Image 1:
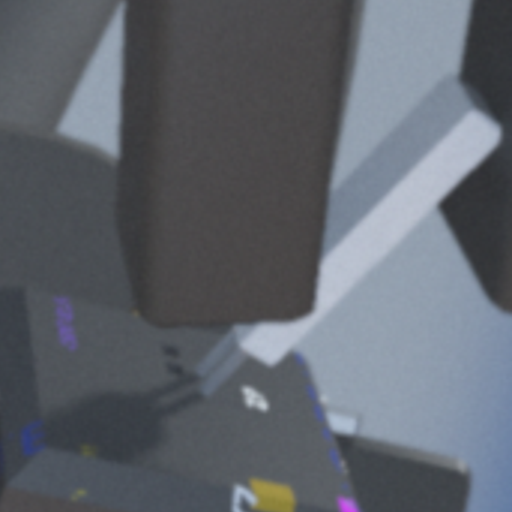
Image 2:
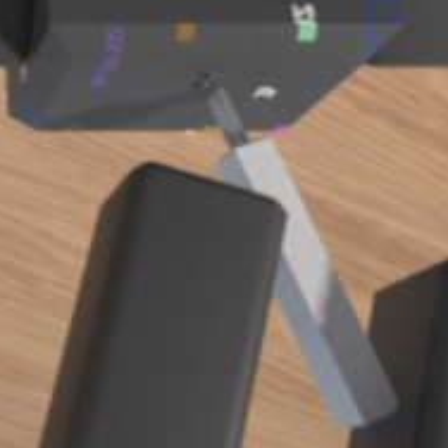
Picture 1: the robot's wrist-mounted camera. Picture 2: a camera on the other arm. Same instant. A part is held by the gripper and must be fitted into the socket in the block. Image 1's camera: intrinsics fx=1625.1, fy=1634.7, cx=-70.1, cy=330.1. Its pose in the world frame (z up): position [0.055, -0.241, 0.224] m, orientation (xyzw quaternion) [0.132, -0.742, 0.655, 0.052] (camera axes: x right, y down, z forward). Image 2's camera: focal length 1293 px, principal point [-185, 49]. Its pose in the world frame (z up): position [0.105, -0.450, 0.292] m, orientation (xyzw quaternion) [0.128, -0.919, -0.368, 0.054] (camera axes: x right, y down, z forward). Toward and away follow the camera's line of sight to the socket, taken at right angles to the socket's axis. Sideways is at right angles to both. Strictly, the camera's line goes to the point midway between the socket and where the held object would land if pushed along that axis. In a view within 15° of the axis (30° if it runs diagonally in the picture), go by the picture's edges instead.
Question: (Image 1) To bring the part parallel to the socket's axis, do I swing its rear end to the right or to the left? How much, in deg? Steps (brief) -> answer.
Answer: Tip at [201, 382]
30 mm back along its center line: [463, 116]
If it were straight, that would be at [354, 63]
The difference has a component of 124.0 px to the right
At about 13.81 px/mm, that's 124.0 / 13.81 = 9.0 mm
Its rear end leans asin(9.0 / 30) = 17° that way, so its tip points to the left
Final answer: 17 degrees left
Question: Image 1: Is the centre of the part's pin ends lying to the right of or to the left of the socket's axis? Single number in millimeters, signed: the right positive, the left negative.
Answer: 3.0
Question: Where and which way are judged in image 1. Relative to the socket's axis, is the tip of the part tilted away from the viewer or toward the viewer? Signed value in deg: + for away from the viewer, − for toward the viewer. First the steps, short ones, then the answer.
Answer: If it were straight, the part would be seen about 59° from end-on
It's seen about 67° from end-on
Its rear end leans 67 - 59 = 8° away from the viewer, so its tip points toward the viewer
Final answer: -8
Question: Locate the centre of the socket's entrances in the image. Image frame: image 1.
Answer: [172, 359]
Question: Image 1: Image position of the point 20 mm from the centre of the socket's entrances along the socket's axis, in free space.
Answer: [265, 158]
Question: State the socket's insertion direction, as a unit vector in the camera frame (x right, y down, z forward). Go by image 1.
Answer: [-0.28, 0.79, 0.55]
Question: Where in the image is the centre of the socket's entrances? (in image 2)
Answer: [201, 81]
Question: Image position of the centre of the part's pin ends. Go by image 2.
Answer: [214, 93]
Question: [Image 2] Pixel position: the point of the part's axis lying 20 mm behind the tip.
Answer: [309, 295]
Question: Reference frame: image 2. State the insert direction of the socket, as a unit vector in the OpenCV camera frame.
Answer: [0.00, -0.94, 0.35]
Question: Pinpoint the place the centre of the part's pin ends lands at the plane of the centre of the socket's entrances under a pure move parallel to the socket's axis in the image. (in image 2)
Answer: [214, 91]
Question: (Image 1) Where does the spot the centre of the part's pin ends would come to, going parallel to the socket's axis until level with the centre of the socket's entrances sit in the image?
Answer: [200, 384]
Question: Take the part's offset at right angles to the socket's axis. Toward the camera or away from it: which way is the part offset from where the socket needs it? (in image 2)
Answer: Away
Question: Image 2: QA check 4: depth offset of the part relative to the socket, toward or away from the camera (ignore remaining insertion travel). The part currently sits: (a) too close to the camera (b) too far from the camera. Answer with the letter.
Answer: b
